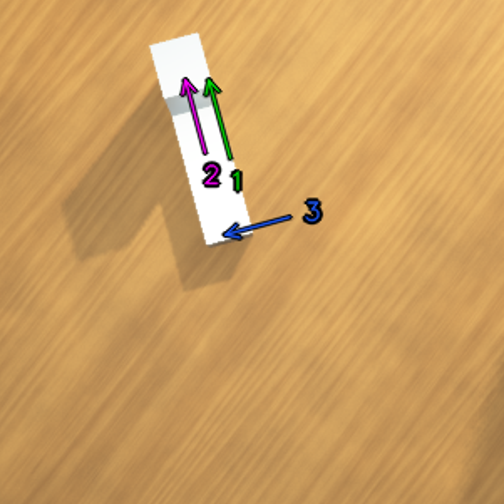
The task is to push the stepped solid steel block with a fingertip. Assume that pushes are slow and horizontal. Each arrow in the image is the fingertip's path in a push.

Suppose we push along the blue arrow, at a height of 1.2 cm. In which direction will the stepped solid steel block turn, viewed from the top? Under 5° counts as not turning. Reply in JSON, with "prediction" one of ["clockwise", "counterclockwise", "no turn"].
{"prediction": "clockwise"}
